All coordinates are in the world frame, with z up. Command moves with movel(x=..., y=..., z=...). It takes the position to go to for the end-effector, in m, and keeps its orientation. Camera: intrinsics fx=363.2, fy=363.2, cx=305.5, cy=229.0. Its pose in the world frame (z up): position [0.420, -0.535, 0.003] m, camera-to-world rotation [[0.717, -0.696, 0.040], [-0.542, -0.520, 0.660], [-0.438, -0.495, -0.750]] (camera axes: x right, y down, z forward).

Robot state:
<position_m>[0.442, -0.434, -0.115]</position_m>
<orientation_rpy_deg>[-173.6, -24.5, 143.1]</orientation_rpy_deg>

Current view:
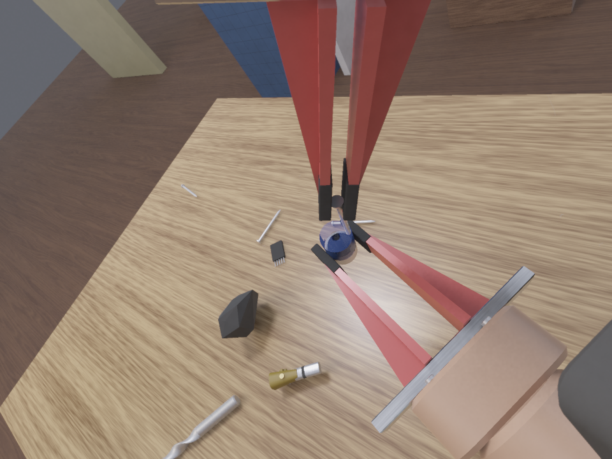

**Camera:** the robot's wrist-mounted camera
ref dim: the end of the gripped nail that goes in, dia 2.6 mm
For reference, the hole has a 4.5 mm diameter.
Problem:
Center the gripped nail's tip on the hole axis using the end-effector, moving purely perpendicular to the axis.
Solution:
movel(x=0.437, y=-0.429, z=-0.113)
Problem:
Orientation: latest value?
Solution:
[-173.6, -24.5, 143.1]
